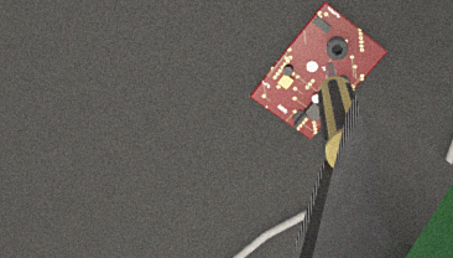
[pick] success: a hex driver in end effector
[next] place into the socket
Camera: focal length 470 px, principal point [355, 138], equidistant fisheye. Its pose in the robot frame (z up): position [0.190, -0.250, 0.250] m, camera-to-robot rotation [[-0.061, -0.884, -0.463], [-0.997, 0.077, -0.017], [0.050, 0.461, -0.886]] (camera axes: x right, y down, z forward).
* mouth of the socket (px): [337, 50]
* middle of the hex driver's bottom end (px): [329, 66]
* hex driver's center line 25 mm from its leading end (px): [332, 79]
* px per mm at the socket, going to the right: 1.9
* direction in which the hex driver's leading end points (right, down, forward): [-0.11, -0.39, 0.92]
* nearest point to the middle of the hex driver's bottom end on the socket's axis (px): [337, 58]
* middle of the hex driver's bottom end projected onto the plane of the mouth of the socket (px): [329, 57]
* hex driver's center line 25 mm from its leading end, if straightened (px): [329, 84]
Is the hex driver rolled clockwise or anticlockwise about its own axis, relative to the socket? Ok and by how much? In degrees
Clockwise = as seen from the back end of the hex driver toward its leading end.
Unclear from this view: probably between 5 deg clockwise and 26 deg anticlockwise. I'd look again from closer, or from another side.
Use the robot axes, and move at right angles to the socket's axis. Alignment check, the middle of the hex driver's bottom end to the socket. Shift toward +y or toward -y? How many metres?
0.005 m -y
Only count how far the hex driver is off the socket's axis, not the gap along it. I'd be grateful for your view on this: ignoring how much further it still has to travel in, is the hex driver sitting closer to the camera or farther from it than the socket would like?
farther
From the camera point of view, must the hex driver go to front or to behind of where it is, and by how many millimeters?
To front, 4 mm
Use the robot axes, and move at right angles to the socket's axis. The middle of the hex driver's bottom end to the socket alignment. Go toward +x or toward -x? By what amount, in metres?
0.004 m +x
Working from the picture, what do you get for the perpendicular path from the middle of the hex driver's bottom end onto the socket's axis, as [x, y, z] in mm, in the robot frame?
[3.7, -4.5, 0.0]
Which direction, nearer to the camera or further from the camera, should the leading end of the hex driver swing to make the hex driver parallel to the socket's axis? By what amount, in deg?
5 deg nearer
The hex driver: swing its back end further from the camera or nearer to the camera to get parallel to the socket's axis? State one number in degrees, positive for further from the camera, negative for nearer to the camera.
+5
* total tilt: 6 deg
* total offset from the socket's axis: 0.006 m
